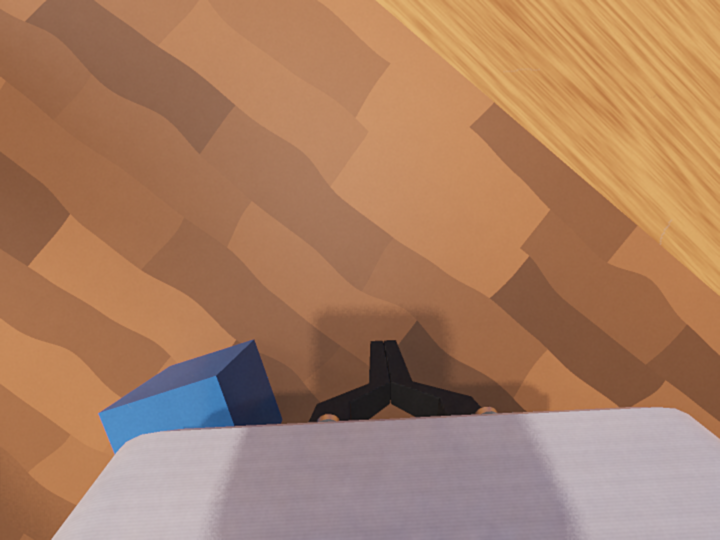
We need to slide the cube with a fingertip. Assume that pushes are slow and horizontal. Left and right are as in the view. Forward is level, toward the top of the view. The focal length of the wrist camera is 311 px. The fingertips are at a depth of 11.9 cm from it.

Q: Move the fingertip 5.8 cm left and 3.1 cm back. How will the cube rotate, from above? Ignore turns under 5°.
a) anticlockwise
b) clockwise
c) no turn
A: b
